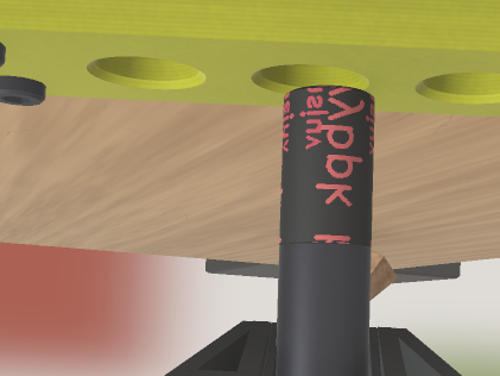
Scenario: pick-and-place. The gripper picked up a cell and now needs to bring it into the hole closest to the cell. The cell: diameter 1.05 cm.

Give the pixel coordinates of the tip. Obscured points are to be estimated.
(329, 95)
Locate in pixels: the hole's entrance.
(310, 81)
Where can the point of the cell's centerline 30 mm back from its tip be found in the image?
(322, 357)
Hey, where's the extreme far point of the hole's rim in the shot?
(310, 94)
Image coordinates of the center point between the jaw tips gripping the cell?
(322, 357)
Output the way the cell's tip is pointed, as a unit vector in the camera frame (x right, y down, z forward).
[0.03, -1.00, 0.07]
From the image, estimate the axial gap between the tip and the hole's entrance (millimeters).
1.1 mm
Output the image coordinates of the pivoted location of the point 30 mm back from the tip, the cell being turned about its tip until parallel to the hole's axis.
(317, 357)
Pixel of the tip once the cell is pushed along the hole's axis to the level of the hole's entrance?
(329, 86)
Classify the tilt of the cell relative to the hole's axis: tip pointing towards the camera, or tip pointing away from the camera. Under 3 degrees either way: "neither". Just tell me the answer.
neither
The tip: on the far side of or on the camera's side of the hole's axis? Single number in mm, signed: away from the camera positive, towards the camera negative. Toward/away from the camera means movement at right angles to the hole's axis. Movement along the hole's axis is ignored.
1.6
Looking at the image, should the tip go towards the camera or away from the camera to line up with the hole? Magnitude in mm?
Towards, 1.6 mm
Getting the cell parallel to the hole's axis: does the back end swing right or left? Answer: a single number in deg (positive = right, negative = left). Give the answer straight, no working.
-1
